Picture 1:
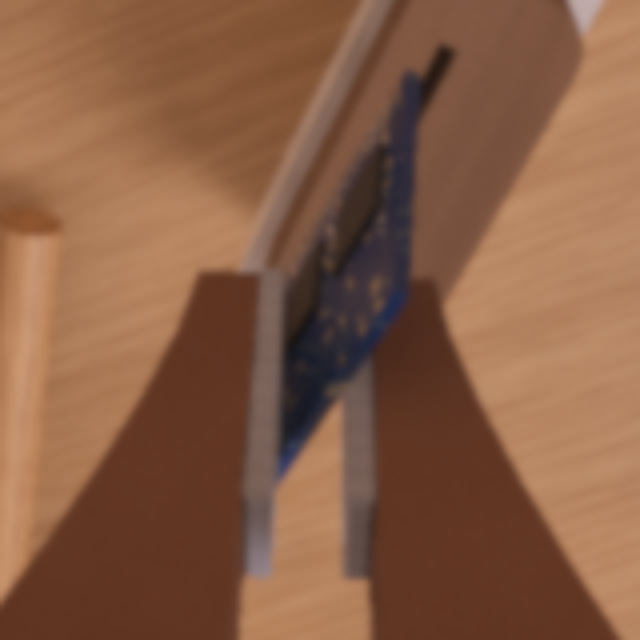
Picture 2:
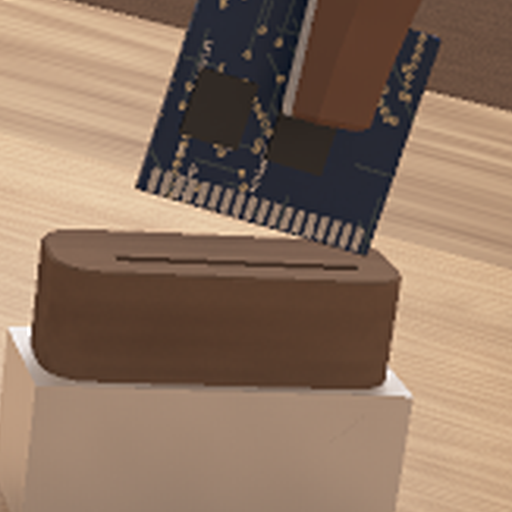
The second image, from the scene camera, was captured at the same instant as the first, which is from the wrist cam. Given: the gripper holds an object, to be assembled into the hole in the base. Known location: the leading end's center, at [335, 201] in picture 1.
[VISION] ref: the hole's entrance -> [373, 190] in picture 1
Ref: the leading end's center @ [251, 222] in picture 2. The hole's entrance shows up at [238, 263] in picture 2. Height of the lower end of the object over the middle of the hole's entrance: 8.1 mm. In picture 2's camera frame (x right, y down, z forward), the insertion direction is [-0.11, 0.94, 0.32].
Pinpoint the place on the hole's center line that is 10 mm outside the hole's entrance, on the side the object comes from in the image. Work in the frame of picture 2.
[246, 202]

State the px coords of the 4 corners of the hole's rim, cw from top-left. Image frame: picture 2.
[114, 256], [355, 265], [359, 270], [117, 261]

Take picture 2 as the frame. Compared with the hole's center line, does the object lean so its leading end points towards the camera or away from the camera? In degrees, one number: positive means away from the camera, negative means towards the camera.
-9.8

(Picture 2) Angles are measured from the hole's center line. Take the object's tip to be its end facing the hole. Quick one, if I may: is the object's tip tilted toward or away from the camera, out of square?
Toward

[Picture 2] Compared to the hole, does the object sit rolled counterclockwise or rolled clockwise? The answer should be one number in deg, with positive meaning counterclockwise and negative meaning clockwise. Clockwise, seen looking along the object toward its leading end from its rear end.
-0.8

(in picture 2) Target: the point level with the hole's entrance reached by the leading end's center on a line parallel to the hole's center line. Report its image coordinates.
[245, 272]

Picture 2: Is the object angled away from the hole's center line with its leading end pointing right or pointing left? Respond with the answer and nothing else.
Left

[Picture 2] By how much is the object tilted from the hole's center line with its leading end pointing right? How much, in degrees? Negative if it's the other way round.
-10.9

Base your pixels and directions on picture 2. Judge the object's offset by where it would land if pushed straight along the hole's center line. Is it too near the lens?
Yes

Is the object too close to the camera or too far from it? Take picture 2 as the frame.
Too close

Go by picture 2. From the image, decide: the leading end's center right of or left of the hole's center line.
Right

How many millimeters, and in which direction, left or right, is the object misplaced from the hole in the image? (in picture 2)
1.3 mm, right

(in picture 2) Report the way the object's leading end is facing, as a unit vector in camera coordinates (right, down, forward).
[-0.31, 0.94, 0.16]

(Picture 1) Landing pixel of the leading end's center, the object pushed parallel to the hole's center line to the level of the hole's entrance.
[340, 175]

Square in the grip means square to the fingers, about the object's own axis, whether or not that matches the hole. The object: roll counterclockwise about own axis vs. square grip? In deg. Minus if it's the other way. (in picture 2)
-22.9

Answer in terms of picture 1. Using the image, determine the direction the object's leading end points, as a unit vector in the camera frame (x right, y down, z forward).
[0.08, -0.66, 0.74]
